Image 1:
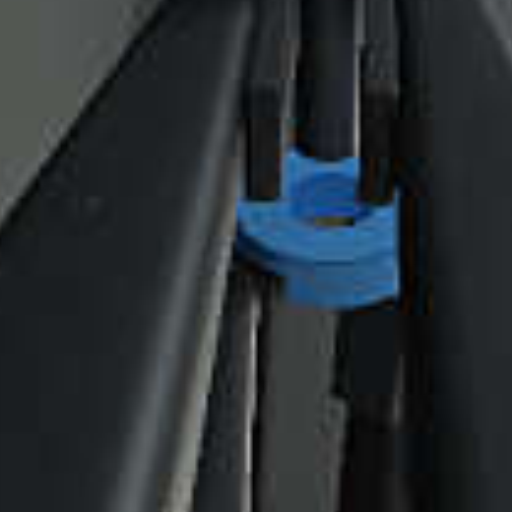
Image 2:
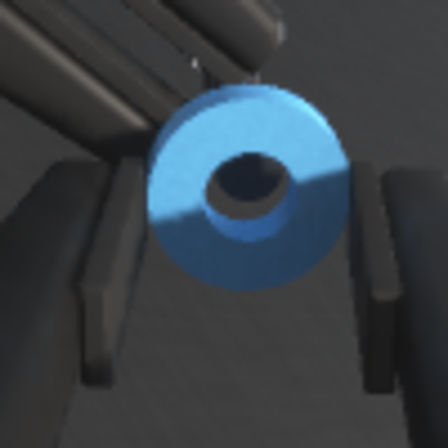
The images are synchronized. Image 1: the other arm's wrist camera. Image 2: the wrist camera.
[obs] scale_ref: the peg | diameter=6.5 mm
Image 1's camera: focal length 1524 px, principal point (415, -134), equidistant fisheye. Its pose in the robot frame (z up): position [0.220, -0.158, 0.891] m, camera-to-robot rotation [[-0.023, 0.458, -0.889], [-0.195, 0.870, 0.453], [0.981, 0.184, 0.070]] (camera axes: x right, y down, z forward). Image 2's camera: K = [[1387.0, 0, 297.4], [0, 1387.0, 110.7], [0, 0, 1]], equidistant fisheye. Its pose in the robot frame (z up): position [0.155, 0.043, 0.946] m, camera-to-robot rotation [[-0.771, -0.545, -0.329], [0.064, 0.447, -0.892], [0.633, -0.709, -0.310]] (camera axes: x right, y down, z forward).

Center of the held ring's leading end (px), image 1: (331, 200)
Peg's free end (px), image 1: (328, 141)
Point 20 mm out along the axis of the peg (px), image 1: (325, 313)
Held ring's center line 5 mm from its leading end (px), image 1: (331, 242)
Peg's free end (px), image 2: (249, 170)
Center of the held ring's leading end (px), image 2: (244, 178)
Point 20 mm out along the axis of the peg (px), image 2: (265, 249)
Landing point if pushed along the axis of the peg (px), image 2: (241, 159)
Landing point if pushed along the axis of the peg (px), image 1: (332, 150)

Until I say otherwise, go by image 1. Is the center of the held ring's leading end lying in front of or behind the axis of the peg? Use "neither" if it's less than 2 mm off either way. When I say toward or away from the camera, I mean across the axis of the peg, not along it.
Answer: neither

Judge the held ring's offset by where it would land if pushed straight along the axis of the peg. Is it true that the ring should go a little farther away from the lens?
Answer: Yes
